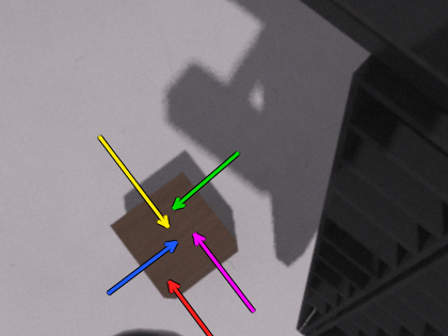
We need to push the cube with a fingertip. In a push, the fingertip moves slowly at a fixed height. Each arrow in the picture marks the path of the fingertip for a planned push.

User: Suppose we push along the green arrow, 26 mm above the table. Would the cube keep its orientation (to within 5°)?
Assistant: No.
